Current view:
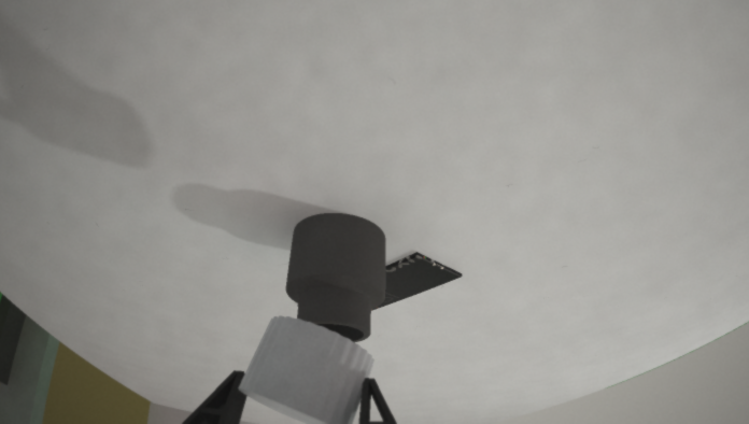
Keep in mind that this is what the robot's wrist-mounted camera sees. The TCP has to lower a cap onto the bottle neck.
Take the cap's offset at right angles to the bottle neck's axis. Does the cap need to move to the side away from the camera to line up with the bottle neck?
Yes
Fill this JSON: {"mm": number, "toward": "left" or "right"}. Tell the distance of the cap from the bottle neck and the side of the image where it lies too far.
{"mm": 4.2, "toward": "left"}
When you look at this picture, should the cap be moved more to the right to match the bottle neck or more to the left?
right
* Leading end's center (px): (321, 343)
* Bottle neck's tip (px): (333, 333)
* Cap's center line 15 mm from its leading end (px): (305, 381)
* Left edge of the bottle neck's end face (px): (297, 330)
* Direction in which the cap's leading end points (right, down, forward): [0.27, -0.69, 0.67]
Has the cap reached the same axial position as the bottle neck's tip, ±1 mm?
No
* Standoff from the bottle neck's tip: 1.47 cm
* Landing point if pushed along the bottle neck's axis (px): (324, 304)
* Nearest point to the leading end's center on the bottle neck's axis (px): (331, 365)
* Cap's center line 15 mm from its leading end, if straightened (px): (319, 384)
